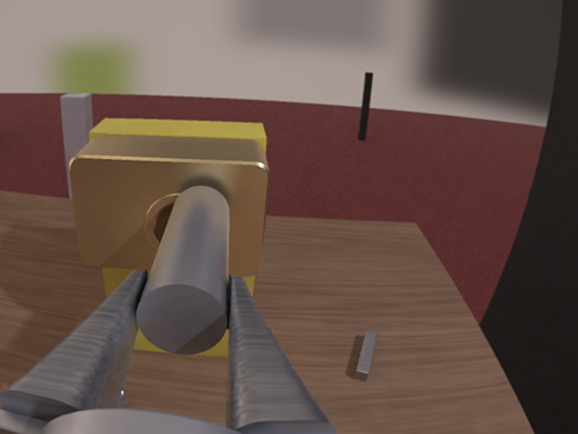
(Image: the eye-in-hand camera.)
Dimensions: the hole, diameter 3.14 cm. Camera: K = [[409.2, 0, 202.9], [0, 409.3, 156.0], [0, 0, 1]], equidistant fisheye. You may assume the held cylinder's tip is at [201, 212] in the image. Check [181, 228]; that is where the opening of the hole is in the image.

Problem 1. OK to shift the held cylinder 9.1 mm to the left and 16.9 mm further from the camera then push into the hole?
Not yet. Tilt the held cylinder's back end 4.6° further from the camera, pivoting on its tip. Then make that move, and guide it straight in.
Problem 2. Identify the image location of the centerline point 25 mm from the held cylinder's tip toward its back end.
[197, 231]
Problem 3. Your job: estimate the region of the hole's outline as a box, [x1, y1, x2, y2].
[155, 204, 208, 250]
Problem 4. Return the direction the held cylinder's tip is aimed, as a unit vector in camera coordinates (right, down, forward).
[0.06, -0.26, 0.96]
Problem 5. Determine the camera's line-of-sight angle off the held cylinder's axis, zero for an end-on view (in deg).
23.0
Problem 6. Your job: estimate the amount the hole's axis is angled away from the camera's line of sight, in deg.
30.4
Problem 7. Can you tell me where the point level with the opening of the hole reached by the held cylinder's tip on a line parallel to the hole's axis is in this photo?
[202, 206]
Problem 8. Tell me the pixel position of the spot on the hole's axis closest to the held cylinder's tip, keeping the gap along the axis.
[180, 235]
